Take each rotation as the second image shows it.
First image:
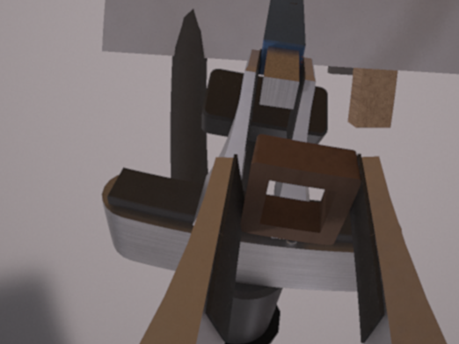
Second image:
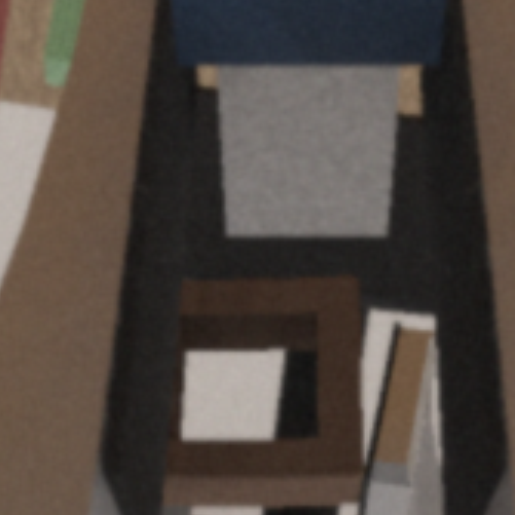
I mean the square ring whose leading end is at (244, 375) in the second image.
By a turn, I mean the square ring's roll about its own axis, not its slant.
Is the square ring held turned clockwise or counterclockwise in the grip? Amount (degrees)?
11.7° counterclockwise
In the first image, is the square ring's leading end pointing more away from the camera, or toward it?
Away
